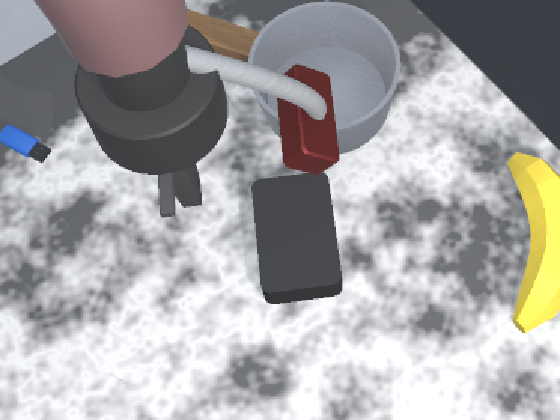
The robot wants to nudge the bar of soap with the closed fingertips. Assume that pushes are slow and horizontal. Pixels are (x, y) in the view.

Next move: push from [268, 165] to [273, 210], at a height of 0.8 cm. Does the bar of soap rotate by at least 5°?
Yes.
